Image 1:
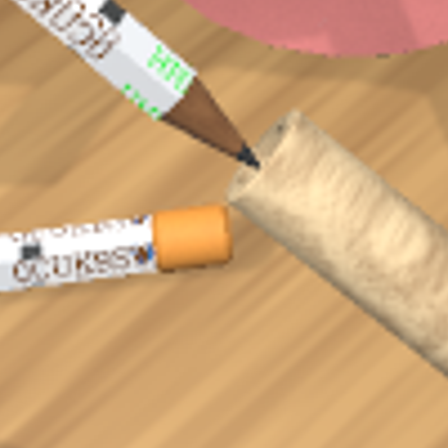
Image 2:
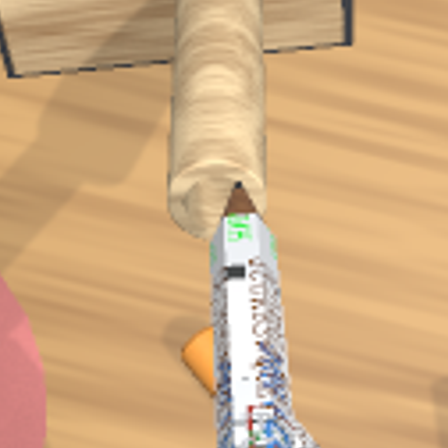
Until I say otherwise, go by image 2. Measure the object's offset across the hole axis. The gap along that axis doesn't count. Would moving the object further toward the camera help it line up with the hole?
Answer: No
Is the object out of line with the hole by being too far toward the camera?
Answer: Yes
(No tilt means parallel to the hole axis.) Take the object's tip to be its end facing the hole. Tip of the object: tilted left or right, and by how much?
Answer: Left by 1.8°
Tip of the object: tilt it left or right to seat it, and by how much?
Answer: Right by 1.8°
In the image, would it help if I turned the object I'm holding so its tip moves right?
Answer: Yes
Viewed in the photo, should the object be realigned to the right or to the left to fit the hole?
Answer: Left
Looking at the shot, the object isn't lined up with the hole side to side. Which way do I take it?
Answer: Left
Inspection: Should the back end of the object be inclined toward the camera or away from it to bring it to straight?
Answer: The back end should be inclined 8.7° away from the camera.
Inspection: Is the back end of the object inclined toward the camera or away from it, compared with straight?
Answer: The back end is inclined 8.7° toward the camera.
